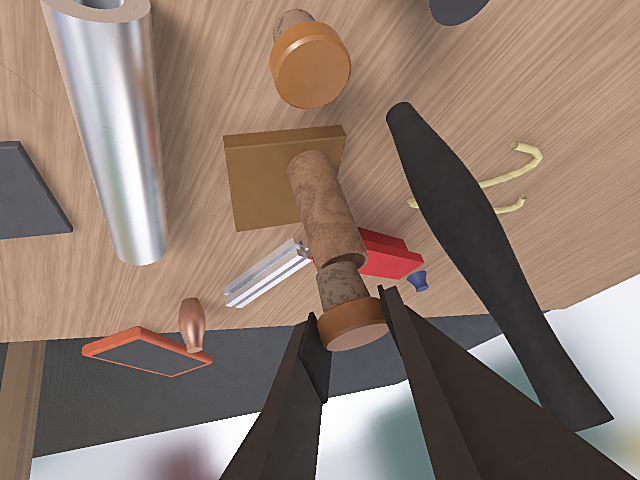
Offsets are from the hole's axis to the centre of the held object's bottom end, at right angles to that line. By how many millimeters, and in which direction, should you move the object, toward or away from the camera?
5.8 mm away from the camera
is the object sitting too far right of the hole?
no
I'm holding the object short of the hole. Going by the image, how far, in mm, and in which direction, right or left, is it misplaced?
3.8 mm, left
